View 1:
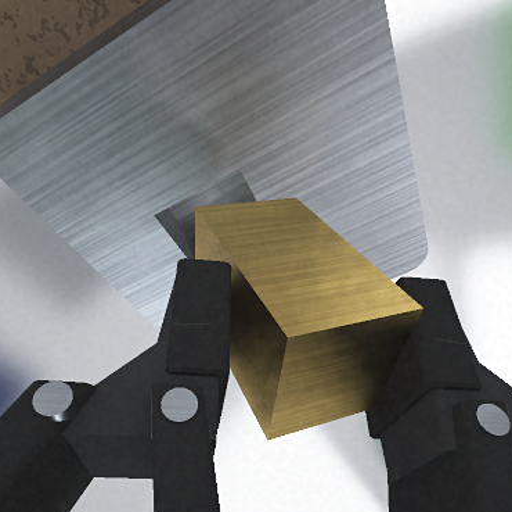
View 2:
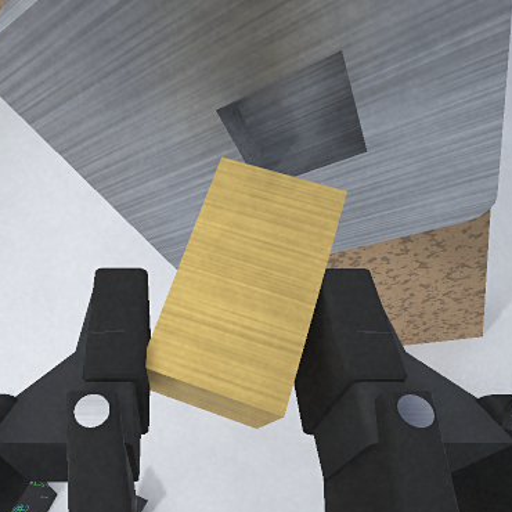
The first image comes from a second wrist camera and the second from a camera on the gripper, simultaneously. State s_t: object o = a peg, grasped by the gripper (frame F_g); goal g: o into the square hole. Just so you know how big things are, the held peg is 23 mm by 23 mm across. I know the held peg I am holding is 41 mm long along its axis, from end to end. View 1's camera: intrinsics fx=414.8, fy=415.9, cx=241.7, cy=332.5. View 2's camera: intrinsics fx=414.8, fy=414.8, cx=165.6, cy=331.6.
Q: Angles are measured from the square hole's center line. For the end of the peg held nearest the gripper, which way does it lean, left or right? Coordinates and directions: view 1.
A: right
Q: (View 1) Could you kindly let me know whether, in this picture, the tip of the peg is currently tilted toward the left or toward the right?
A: The tip is tilted toward the left.
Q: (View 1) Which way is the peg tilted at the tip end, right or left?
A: Left
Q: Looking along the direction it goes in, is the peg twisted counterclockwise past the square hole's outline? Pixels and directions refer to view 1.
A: No.
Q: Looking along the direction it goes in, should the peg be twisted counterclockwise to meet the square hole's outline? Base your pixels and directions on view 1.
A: Yes.
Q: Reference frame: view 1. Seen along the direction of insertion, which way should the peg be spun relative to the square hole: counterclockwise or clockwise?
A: It should be spun counterclockwise.
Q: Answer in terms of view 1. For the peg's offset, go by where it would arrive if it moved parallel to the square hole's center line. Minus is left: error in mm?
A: 4.9 mm
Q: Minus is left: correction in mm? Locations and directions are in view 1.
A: -4.9 mm
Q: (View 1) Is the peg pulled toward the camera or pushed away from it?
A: pulled
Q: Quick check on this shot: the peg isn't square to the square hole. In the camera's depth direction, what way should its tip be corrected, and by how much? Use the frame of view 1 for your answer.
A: Toward the camera, 4°
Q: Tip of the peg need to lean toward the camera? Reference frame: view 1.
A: Yes
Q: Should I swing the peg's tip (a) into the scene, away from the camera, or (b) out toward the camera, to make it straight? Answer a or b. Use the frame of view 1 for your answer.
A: b
